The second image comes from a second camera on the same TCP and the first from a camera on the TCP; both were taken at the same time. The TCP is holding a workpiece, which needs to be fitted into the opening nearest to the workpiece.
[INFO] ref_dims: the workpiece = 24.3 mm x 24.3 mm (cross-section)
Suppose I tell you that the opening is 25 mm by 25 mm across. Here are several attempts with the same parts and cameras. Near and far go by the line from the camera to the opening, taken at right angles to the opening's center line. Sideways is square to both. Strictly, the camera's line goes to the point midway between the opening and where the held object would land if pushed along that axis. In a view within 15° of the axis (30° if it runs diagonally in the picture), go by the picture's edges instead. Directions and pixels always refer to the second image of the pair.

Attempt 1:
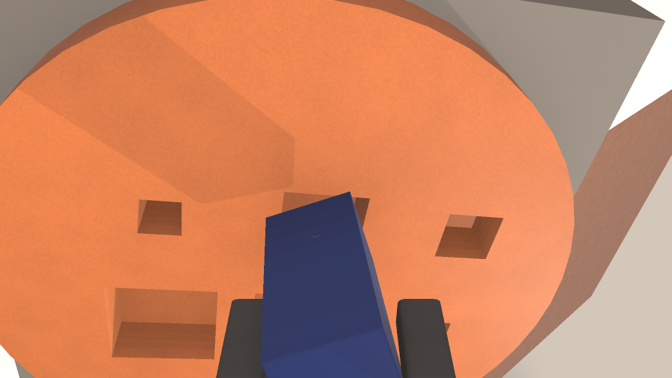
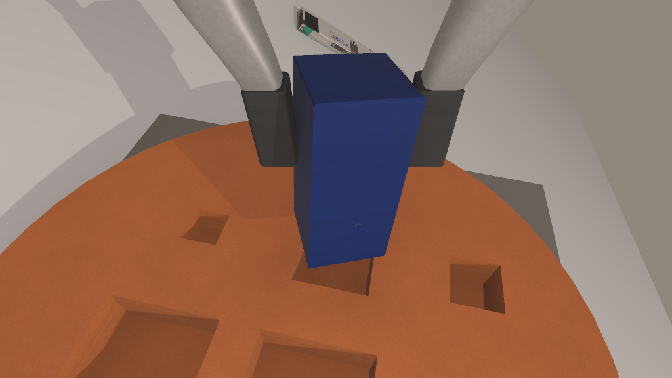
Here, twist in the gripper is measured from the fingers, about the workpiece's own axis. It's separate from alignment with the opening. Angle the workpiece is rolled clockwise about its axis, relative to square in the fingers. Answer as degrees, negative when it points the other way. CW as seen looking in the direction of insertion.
-17

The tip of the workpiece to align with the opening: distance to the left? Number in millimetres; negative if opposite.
-1

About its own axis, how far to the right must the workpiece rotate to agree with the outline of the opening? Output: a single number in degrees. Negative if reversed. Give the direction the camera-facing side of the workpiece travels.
-25
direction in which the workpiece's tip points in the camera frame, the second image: [-0.07, 0.73, 0.67]
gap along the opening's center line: 8 mm

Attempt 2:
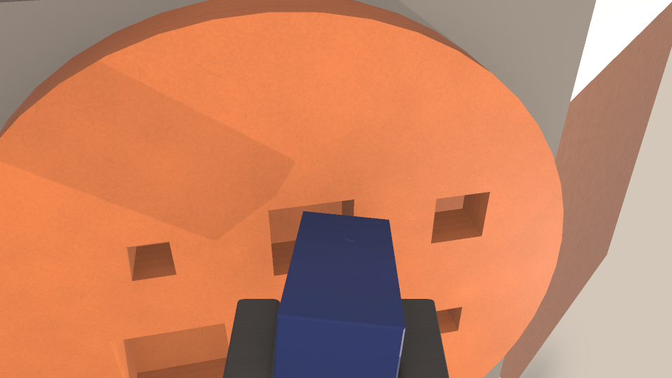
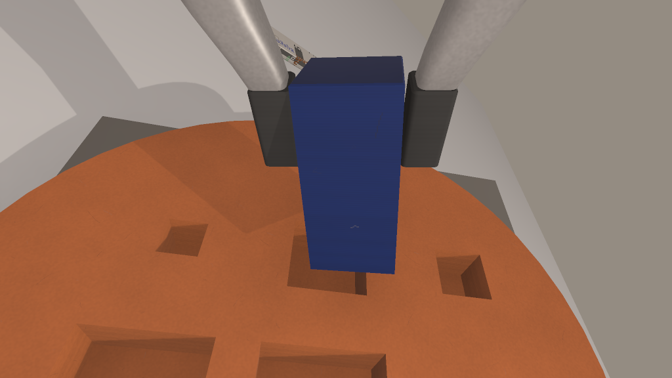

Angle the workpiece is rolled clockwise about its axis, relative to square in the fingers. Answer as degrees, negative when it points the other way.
5

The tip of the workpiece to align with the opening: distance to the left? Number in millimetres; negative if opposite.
7

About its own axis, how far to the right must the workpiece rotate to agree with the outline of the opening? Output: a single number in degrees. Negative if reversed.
7
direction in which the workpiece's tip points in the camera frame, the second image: [0.05, 0.84, 0.55]
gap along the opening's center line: 9 mm

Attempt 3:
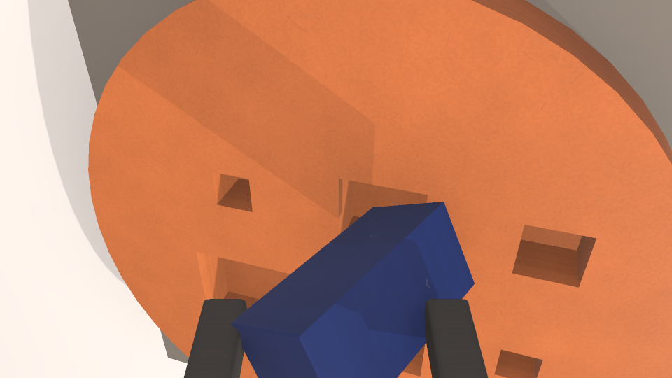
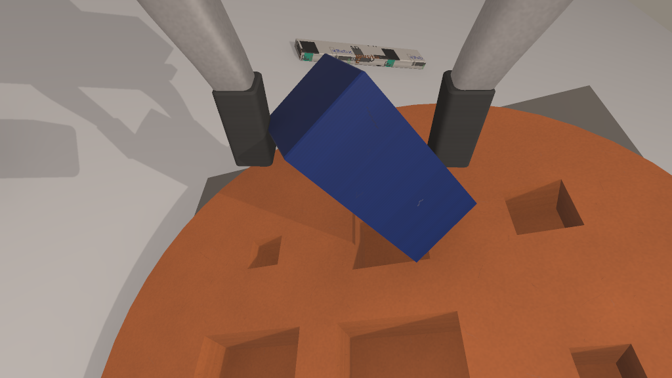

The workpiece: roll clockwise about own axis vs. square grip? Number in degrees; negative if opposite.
-29

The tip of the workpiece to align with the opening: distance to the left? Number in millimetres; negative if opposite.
13

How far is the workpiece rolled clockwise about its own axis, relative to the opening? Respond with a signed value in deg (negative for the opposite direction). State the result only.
-29
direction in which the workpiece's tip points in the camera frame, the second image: [0.64, 0.51, 0.57]
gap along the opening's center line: 6 mm

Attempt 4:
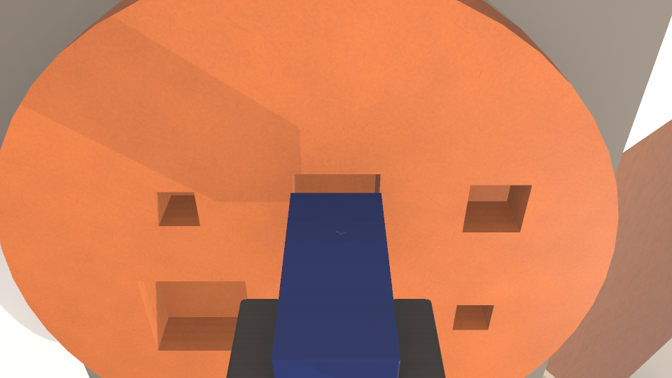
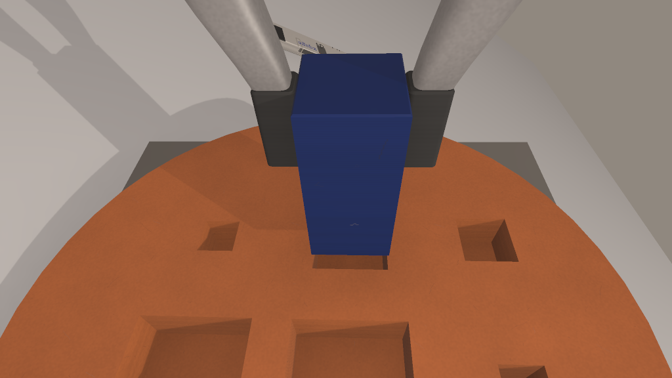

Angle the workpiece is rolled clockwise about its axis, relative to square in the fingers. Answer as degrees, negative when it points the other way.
0

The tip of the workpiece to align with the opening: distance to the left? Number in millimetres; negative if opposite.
0

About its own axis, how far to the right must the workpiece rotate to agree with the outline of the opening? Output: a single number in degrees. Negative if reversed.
0
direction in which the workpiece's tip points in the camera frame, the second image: [0.03, 0.65, 0.76]
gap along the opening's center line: 8 mm

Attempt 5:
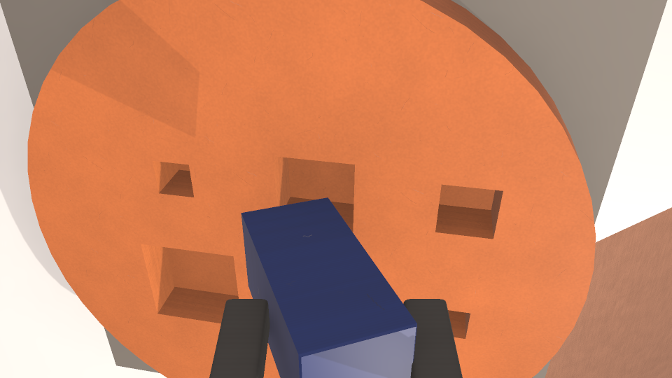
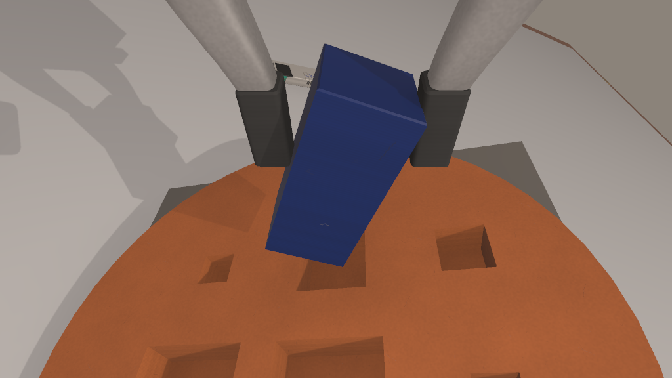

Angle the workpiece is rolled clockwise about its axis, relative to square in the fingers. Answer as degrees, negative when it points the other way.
0

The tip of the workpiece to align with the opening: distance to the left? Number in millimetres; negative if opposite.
-4

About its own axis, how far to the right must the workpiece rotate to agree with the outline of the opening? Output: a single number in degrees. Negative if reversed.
0
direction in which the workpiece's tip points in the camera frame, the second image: [-0.32, 0.69, 0.65]
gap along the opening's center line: 22 mm
